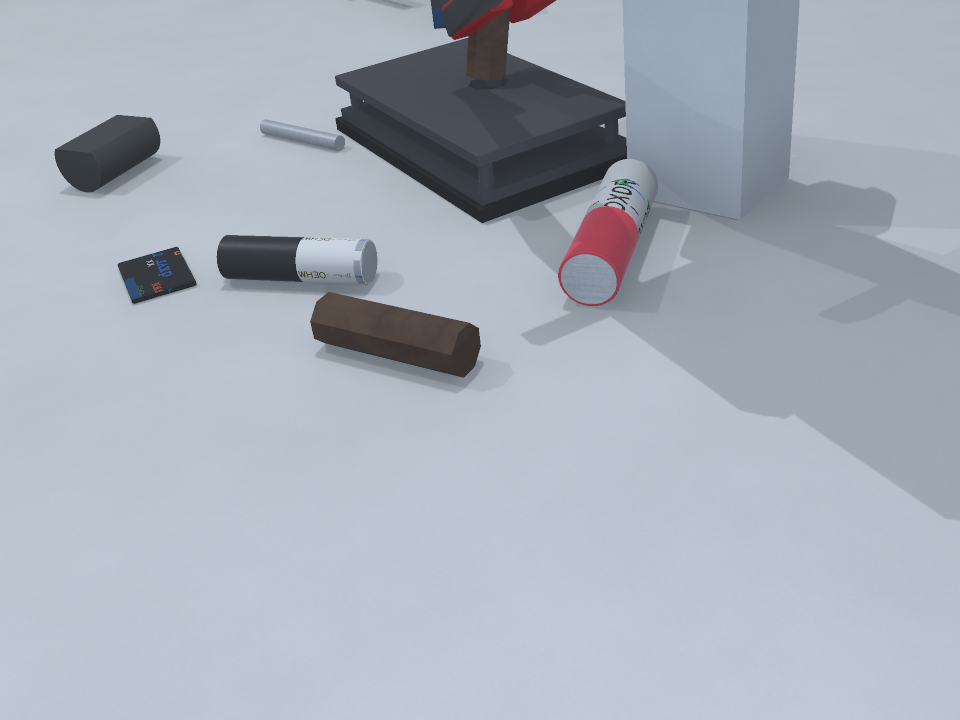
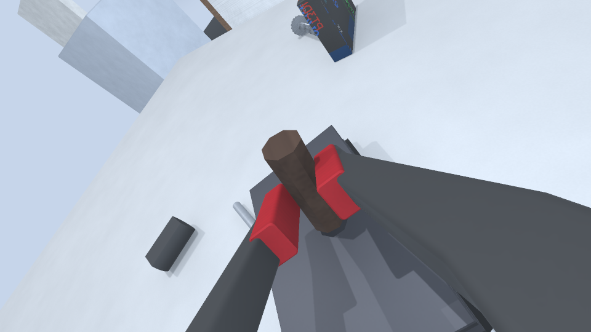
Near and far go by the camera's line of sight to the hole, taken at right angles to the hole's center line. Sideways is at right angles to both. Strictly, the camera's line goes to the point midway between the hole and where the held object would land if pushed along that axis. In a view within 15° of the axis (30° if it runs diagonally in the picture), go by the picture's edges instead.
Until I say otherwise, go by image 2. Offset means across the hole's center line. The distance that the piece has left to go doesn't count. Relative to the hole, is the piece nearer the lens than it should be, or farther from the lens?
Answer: Farther

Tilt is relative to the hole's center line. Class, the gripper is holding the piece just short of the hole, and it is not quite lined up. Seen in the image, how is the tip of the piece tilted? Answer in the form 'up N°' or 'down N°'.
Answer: down 11°

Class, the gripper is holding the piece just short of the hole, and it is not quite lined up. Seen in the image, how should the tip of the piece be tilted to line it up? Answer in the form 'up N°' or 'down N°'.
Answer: up 11°

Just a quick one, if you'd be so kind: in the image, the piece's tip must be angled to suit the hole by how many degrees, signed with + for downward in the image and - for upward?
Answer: -11°

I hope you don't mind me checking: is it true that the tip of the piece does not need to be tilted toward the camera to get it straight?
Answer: No
